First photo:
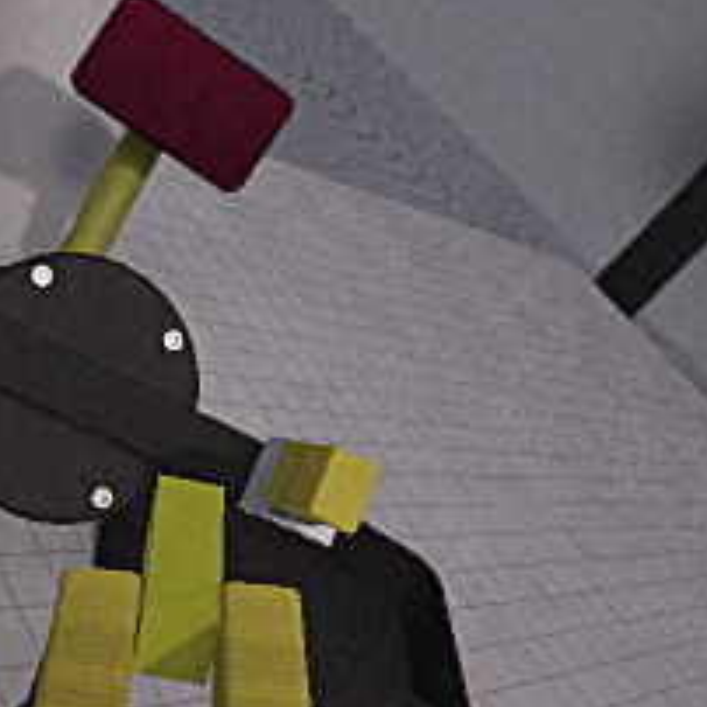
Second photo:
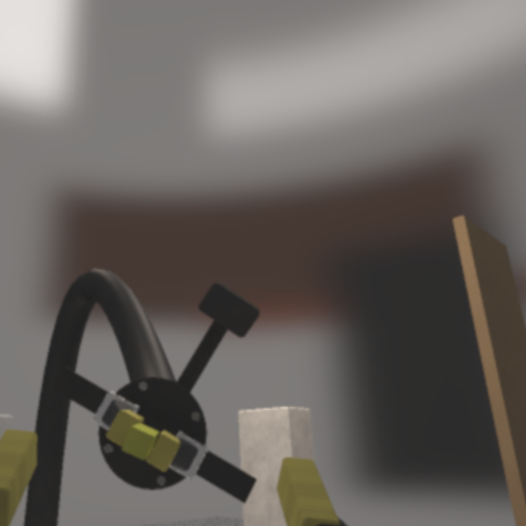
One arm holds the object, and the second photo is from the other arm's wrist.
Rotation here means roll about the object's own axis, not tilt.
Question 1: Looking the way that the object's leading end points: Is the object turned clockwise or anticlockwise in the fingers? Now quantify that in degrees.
Clockwise, 5.8 degrees
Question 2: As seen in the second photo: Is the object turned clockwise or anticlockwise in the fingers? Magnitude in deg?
Anticlockwise, 5.8 degrees
